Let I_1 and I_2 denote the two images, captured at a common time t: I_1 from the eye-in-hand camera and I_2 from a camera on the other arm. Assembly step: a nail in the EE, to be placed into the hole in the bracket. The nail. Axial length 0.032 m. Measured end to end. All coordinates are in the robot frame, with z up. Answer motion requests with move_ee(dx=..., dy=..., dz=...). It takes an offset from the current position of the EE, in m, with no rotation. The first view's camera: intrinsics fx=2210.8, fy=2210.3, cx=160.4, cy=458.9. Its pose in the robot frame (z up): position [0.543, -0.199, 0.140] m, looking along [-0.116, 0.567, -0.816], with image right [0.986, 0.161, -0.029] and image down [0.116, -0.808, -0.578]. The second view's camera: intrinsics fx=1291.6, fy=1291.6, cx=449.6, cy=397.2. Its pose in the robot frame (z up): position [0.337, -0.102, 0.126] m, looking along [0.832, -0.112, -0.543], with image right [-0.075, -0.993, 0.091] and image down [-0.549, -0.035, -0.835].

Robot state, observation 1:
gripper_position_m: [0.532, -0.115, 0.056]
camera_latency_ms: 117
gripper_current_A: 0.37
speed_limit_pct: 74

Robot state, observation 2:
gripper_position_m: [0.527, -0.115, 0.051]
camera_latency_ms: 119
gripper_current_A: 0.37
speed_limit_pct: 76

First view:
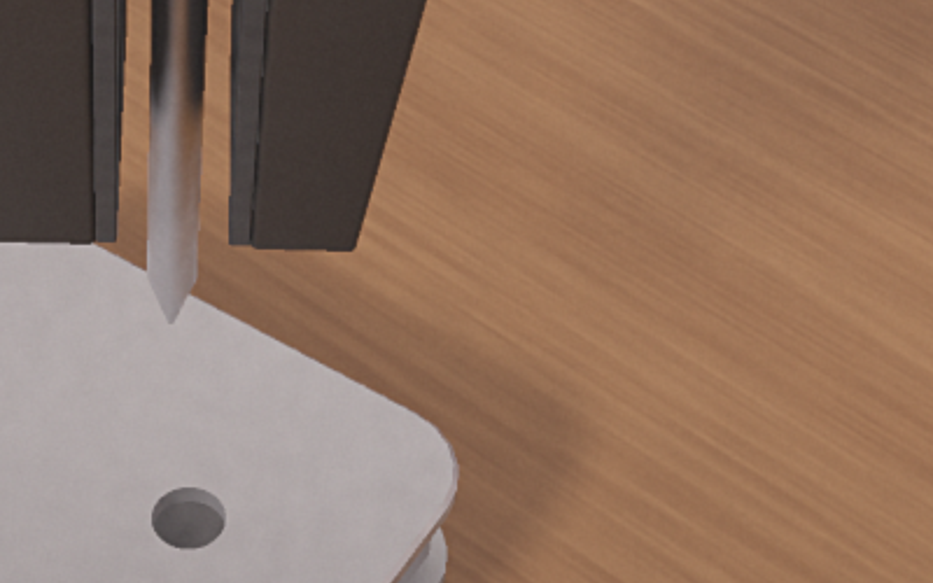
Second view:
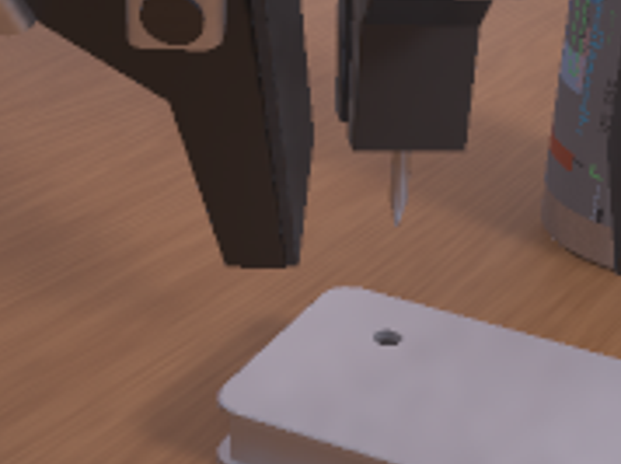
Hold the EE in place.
move_ee(dx=0.000, dy=0.000, dz=0.000)
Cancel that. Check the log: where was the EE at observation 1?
[0.532, -0.115, 0.056]
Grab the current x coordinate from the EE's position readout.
0.527
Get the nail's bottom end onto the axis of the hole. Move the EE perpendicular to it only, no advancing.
move_ee(dx=0.001, dy=0.000, dz=0.000)
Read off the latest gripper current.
0.37 A
